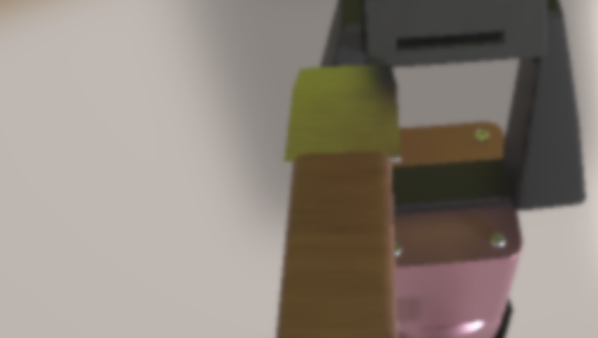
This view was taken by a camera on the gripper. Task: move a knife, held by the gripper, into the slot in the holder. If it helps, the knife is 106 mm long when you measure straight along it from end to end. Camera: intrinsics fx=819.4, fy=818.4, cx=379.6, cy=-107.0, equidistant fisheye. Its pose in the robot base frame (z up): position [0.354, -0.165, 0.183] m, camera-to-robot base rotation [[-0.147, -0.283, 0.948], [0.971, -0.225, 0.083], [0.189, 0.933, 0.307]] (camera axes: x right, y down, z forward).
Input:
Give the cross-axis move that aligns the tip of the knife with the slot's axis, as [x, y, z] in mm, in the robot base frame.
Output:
[-2.1, 25.4, -1.2]

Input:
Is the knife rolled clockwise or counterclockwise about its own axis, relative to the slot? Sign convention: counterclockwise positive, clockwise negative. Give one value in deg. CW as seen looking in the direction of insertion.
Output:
0.1

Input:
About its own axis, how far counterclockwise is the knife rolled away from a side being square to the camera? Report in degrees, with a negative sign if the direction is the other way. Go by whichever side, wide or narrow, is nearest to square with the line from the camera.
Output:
5.6

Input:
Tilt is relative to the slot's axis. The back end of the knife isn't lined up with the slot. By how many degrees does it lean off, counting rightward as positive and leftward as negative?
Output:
-3.2°

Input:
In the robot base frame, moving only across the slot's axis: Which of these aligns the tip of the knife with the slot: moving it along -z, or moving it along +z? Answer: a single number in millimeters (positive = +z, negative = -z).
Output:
-1.2

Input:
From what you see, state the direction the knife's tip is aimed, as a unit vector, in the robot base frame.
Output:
[0.98, 0.16, -0.11]

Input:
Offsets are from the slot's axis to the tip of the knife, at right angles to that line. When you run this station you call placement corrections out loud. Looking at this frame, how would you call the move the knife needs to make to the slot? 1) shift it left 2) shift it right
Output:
2

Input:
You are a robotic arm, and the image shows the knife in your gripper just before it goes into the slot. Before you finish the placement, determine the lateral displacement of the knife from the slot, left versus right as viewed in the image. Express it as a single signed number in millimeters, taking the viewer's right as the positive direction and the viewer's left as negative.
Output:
-25.4 mm

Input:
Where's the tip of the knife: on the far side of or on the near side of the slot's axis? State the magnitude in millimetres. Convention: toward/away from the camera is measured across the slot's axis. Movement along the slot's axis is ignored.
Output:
Far side, 2.4 mm

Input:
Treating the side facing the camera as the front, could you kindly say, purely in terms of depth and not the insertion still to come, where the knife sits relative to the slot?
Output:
Behind it

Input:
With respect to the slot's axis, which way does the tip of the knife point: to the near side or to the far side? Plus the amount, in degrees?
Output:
Near side, 13.7°

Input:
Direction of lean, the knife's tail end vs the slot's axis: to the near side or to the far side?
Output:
Far side

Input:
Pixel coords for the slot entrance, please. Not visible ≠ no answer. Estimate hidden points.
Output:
[450, 40]

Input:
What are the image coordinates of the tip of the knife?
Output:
[345, 67]

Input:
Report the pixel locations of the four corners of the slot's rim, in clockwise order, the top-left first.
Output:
[396, 39], [502, 32], [502, 41], [396, 49]

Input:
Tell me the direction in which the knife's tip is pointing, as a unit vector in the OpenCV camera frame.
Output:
[-0.01, -0.42, 0.91]

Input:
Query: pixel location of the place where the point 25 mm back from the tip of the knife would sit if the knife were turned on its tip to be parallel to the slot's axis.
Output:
[345, 112]

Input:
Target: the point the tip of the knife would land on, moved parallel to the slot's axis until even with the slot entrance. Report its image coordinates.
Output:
[345, 66]
